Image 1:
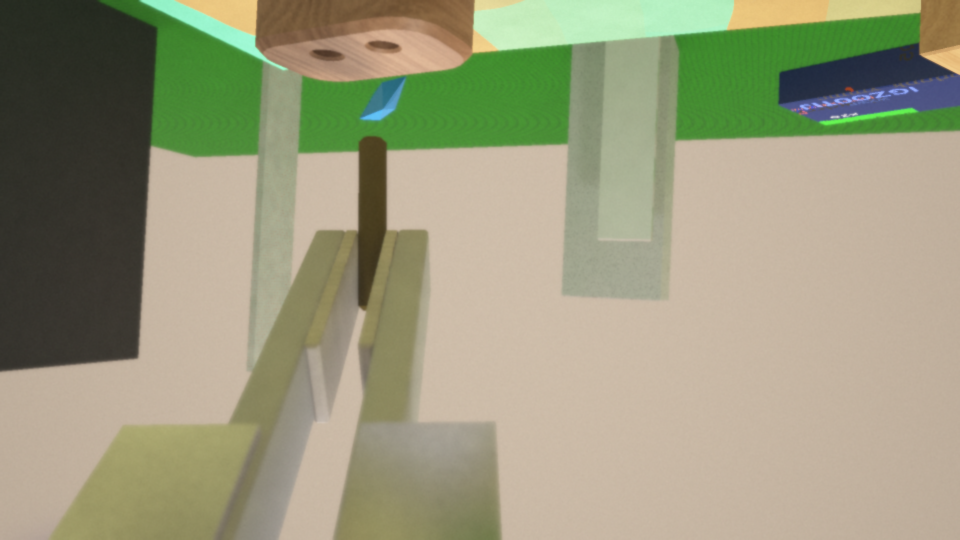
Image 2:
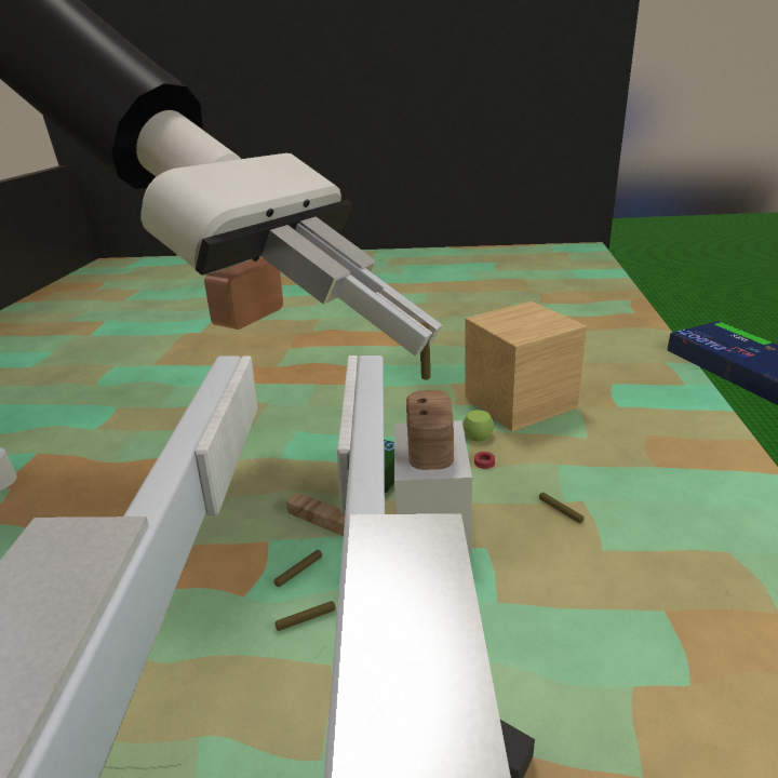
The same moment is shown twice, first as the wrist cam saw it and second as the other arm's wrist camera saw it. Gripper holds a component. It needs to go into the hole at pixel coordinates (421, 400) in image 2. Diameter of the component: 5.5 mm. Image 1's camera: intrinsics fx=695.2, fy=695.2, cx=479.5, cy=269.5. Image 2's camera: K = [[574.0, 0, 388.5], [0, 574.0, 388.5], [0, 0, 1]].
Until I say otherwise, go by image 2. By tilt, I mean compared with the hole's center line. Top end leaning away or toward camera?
away
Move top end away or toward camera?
toward
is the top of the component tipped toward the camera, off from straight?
no
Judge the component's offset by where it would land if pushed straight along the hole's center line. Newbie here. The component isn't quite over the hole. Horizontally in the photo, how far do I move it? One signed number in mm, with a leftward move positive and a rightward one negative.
+3.1 mm
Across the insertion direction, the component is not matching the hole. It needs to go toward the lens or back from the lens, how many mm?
Back from the lens, 3.7 mm.
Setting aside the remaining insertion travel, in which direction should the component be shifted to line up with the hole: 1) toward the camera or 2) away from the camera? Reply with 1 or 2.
2
